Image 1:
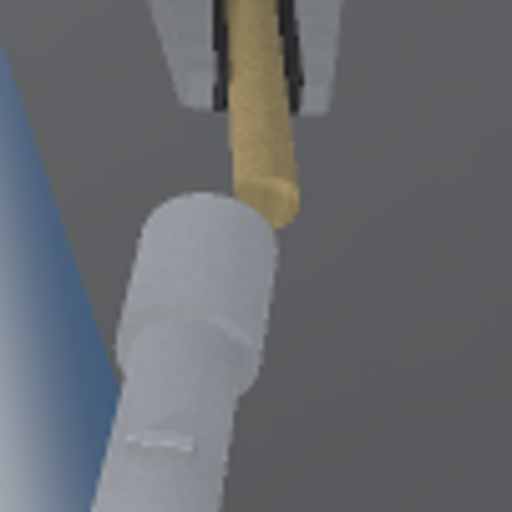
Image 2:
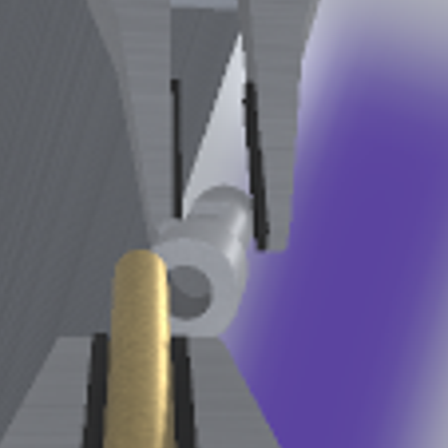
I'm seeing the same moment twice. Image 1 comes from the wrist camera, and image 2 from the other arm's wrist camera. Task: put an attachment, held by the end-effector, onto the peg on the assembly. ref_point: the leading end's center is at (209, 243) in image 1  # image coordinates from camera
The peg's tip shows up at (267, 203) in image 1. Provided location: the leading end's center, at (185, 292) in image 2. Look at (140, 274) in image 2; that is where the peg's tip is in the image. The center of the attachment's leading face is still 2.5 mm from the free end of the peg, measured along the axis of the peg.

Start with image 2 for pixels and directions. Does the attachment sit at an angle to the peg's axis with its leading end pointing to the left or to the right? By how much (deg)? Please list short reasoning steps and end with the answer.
Leading end at (185, 292)
50 mm back along its center line: (219, 226)
If it were straight, that would be at (175, 175)
The difference has a component of 42.6 px to the right
At about 6.33 px/mm, that's 42.6 / 6.33 = 6.7 mm
Its tail end leans asin(6.7 / 50) = 8° that way, so its leading end points to the left
=> left, 8 degrees

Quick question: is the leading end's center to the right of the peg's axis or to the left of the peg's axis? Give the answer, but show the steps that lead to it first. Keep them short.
Leading end at (185, 292), peg at (140, 274)
Gap along the axis ≈ 2.5 mm
Pushed straight on, it lands at (185, 300)
Its miss has a component of 44.1 px to the right
Scale that way ≈ 8.52 px/mm
Offset = 44.1 / 8.52 = 5.2 mm
=> right

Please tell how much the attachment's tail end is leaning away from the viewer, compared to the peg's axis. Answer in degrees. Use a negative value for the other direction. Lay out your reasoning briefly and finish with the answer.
Leading end at (185, 292)
50 mm back along its center line: (219, 226)
If it were straight, that would be at (175, 175)
The difference has a component of 50.2 px away from the viewer
At about 6.03 px/mm, that's 50.2 / 6.03 = 8.3 mm
Its tail end leans asin(8.3 / 50) = 10° that way, so its leading end points toward the viewer
=> 10
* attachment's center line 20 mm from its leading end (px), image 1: (179, 395)
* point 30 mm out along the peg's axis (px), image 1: (285, 400)
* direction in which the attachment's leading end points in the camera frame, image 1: [0.17, -0.73, 0.66]
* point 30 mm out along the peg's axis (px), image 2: (141, 198)
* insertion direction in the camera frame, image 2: [-0.01, 0.28, -0.96]
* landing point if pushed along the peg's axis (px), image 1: (209, 229)
